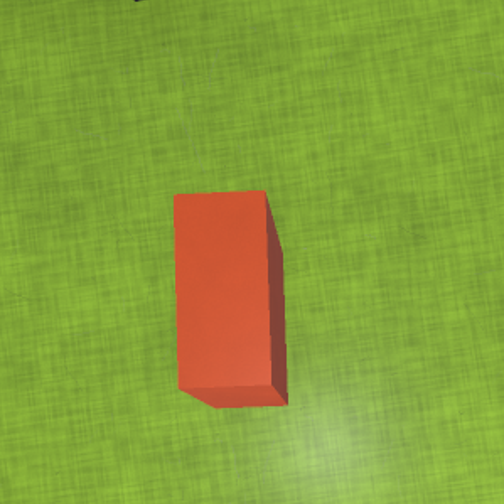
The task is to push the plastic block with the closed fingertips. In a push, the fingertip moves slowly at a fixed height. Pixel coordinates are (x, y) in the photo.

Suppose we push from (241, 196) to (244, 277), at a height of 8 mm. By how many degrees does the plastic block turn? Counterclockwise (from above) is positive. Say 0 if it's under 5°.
0
